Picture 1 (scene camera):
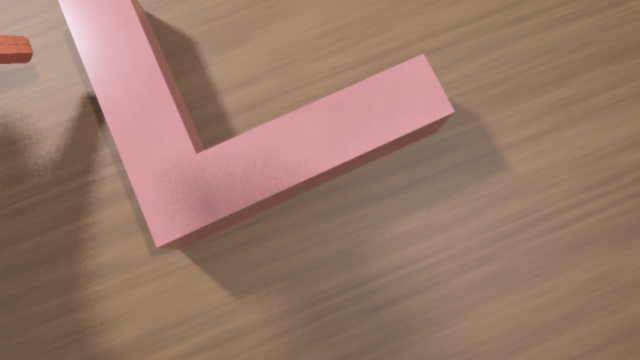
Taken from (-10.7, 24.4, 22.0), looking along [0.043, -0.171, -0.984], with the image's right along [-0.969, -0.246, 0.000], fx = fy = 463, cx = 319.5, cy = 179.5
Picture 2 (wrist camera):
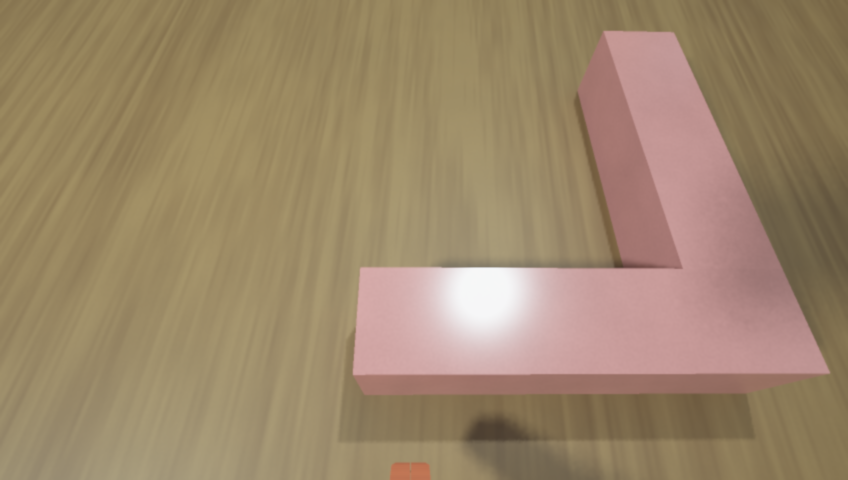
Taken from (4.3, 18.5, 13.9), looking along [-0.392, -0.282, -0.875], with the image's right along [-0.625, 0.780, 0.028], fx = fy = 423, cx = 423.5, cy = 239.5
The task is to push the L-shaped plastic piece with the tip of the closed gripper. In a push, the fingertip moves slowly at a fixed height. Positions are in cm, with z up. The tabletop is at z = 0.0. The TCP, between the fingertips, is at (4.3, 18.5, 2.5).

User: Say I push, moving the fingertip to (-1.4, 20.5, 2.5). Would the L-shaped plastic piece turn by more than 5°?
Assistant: No
